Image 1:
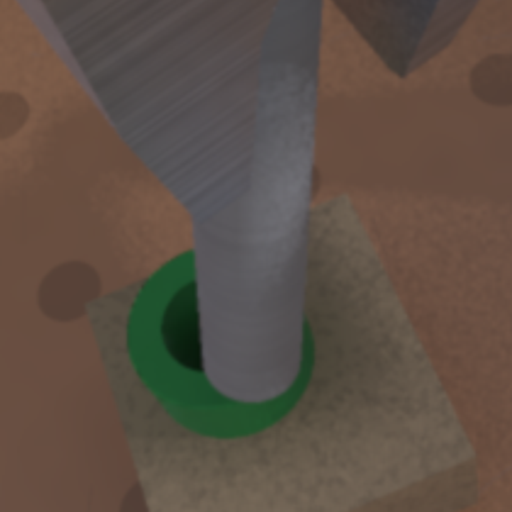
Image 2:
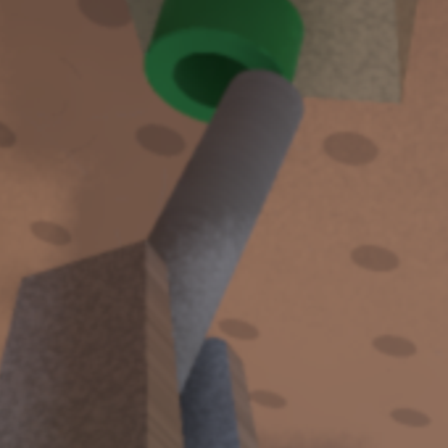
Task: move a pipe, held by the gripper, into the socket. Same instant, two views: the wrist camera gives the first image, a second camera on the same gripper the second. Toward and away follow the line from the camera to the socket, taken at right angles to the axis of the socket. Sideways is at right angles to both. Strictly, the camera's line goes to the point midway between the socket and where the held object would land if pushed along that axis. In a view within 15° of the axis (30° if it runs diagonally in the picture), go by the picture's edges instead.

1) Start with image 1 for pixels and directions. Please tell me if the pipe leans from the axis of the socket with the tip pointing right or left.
left
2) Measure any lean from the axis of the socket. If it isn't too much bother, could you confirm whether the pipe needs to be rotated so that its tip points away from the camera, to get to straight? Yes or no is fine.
Yes
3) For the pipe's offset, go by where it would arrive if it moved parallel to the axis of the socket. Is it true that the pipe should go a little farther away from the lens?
Yes
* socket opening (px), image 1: (212, 322)
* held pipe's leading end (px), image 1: (251, 358)
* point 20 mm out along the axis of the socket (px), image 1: (171, 250)
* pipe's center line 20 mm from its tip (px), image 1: (251, 258)
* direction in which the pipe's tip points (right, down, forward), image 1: [-0.01, 0.61, 0.79]
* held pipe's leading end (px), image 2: (265, 102)
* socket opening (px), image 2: (215, 81)
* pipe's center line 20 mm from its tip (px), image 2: (220, 194)
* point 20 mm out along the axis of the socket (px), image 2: (183, 190)
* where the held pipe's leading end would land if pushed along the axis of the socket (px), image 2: (273, 71)
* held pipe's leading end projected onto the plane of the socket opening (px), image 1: (261, 375)
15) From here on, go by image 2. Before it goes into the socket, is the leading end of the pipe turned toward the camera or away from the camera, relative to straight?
away
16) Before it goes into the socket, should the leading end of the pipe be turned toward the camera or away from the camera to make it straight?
toward
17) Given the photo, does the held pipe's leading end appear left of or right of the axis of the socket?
right
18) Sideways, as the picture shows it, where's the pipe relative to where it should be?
Too far right
